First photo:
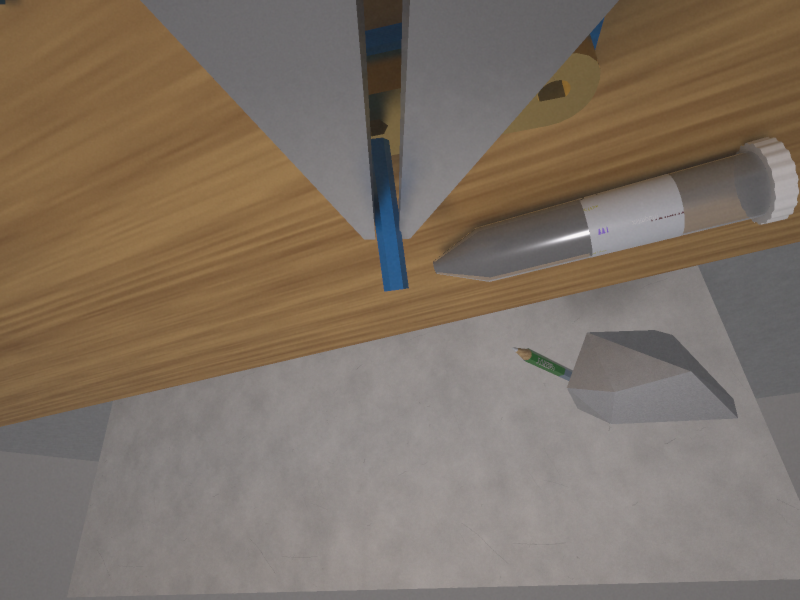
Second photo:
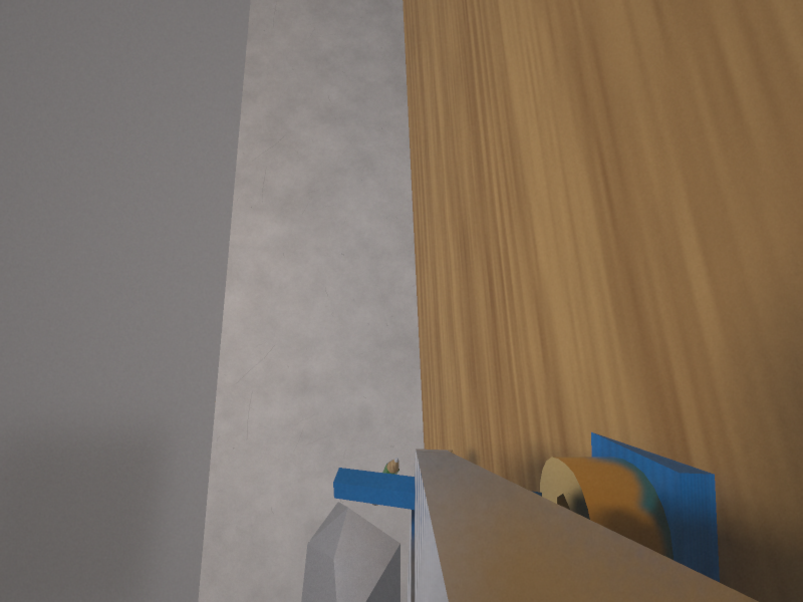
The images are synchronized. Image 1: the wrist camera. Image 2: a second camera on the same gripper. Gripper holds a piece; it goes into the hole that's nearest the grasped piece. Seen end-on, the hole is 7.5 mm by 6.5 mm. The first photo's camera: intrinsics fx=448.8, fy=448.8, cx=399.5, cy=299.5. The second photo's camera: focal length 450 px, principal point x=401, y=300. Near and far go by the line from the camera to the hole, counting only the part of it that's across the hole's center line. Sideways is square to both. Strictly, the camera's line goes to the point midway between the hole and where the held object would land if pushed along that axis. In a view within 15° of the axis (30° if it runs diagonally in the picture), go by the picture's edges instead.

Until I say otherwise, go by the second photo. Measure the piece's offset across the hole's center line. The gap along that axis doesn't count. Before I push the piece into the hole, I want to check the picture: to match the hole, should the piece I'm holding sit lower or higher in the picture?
lower
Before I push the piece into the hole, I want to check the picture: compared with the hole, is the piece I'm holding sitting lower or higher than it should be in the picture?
higher
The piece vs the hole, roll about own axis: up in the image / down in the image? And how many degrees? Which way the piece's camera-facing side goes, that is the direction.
11° down
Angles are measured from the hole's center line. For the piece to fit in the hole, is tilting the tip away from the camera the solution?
Yes
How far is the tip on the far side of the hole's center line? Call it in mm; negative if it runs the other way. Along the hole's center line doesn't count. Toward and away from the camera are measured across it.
1.0
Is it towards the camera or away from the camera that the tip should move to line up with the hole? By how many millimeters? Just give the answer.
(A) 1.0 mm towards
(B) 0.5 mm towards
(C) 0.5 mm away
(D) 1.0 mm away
A
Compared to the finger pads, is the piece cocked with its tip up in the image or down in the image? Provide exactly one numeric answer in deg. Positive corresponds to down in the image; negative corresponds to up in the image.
-7
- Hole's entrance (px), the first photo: x=375, y=128
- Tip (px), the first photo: x=376, y=141
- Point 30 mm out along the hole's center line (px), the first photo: x=383, y=221
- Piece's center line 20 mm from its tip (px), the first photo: x=385, y=211
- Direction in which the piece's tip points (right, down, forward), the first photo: [-0.13, -0.99, -0.03]
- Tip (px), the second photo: x=541, y=510
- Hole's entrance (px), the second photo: x=563, y=513
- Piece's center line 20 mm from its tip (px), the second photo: x=439, y=496
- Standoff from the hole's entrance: 3.8 mm
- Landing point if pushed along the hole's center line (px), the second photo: x=561, y=510
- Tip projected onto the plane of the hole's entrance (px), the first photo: x=375, y=130
